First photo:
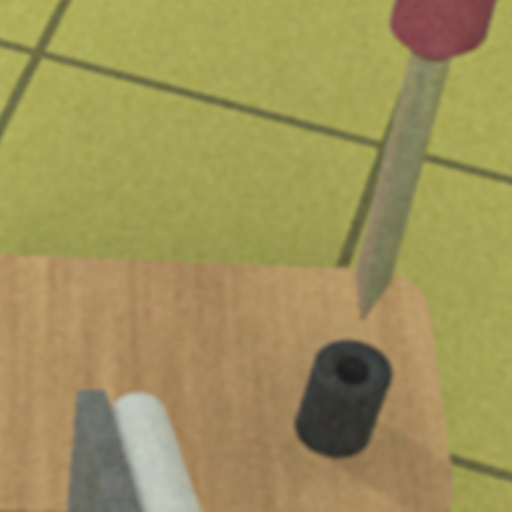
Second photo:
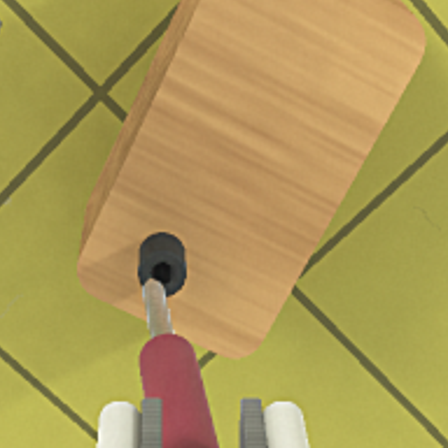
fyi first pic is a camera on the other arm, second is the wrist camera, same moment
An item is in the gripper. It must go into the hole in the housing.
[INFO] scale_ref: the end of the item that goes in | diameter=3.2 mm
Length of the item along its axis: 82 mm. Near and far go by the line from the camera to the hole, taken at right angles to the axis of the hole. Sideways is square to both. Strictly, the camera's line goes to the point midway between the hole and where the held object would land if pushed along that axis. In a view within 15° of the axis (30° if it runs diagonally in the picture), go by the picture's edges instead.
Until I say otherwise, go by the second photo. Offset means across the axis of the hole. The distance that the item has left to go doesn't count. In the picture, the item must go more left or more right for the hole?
More right
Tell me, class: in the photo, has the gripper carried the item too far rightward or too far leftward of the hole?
It has carried it too far leftward.
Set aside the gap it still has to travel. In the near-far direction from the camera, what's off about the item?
It's too near the camera.
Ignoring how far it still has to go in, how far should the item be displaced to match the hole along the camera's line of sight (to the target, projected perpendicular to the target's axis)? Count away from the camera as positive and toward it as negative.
+2.6 mm
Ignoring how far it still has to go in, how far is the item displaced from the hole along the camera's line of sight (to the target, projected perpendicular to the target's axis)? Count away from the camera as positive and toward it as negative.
-2.6 mm
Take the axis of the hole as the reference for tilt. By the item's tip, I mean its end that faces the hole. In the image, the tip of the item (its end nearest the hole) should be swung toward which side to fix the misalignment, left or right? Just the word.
right
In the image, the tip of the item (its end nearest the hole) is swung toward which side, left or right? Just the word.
left
